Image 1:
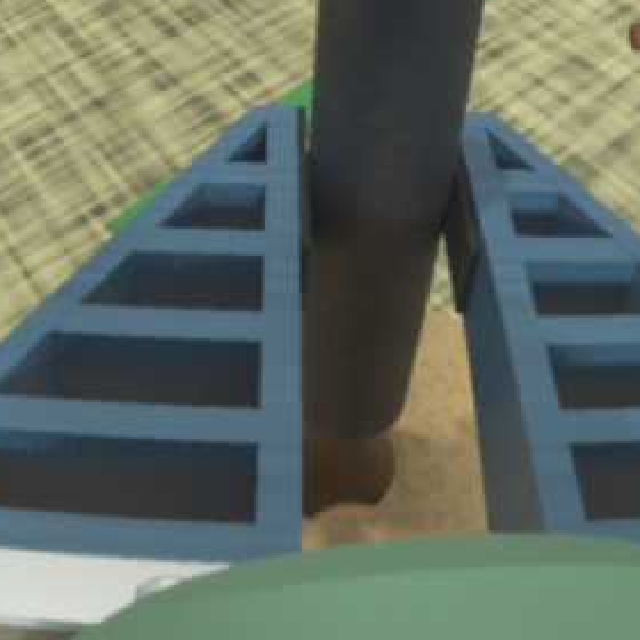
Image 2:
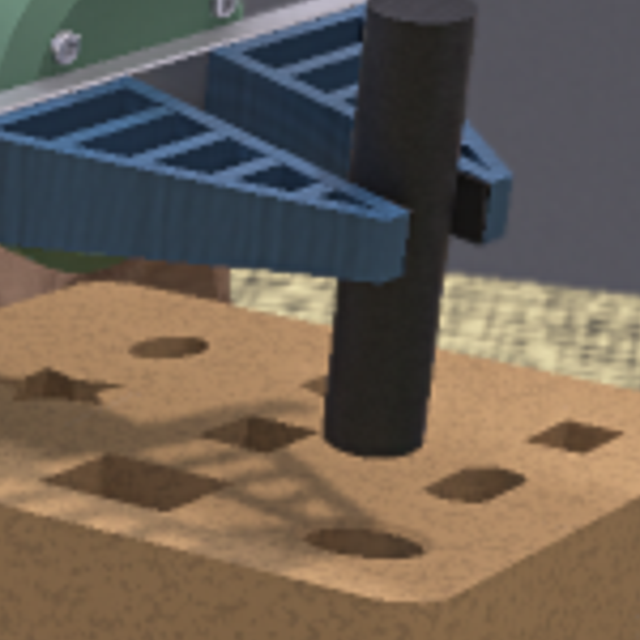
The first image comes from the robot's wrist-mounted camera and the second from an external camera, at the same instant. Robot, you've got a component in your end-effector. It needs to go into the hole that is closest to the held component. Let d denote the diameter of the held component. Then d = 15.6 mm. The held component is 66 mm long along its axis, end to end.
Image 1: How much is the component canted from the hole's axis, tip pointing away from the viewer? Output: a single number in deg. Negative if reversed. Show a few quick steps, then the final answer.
Tip at (348, 392)
50 mm back along its center line: (390, 88)
If it were straight, that would be at (312, 123)
The difference has a component of 29.7 px away from the viewer
At about 7.0 px/mm, that's 29.7 / 7.0 = 4.2 mm
Its top leans asin(4.2 / 50) = 5° that way, so its tip points toward the viewer
Answer: -5
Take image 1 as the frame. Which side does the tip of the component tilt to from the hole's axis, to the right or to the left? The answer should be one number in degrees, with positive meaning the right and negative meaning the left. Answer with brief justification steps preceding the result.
Tip at (348, 392)
50 mm back along its center line: (390, 88)
If it were straight, that would be at (312, 123)
The difference has a component of 84.9 px to the right
At about 10.25 px/mm, that's 84.9 / 10.25 = 8.3 mm
Its top leans asin(8.3 / 50) = 10° that way, so its tip points to the left
Answer: -10
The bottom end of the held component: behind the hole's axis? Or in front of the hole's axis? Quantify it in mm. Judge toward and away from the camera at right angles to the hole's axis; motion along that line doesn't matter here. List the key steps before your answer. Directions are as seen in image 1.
Image 1: tip at (348, 392), hole at (332, 461)
Image 2: tip at (372, 436), hole at (365, 537)
Let g be the gap along the axis, d the offset away from image 1's camera, and s the offset to the right in image 1
s ≈ 3.6 mm
In image 1 it looks 8.7 mm out along the axis: 0.45 g + 0.89 d - 0.02 s = 8.7
In image 2 it looks 15.3 mm out along the axis: 0.96 g - 0.15 d - 0.23 s = 15.3
Solving: g = 17.0 mm, d = 1.3 mm
Answer: Behind, 1.3 mm
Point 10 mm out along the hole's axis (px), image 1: (327, 429)
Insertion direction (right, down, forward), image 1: [0.16, 0.69, 0.70]
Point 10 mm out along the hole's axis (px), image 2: (373, 475)
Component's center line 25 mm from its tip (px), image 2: (390, 280)
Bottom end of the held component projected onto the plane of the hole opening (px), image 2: (358, 544)
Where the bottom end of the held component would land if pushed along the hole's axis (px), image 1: (355, 449)
